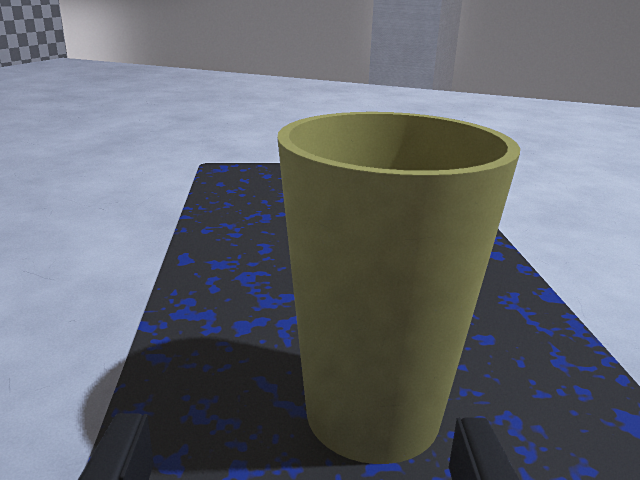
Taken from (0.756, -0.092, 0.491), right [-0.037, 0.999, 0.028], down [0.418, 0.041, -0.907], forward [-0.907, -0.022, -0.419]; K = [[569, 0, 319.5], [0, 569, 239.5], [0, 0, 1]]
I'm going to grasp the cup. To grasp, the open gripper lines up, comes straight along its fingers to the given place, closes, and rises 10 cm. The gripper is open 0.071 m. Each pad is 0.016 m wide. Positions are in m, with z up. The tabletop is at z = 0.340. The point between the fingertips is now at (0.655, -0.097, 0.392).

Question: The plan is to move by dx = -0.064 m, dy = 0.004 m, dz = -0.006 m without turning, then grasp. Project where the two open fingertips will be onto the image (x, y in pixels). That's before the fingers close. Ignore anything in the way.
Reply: (222, 314) and (429, 318)

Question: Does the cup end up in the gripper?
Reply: No
